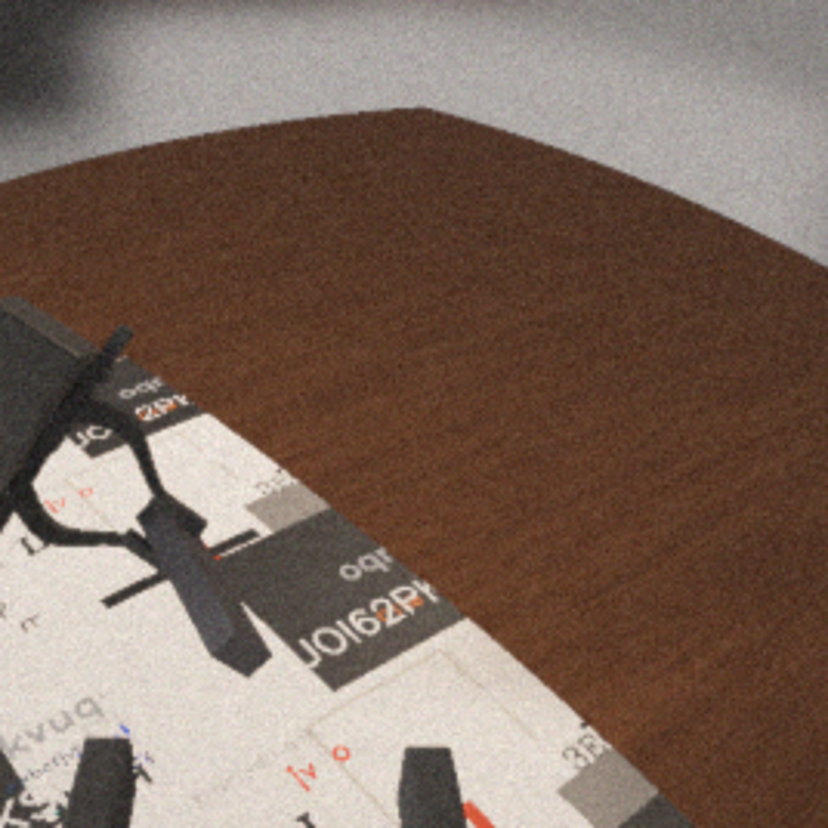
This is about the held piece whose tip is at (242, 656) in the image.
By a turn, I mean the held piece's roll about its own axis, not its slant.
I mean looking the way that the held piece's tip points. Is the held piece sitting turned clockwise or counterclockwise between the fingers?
counterclockwise
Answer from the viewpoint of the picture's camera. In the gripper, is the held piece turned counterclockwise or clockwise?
clockwise
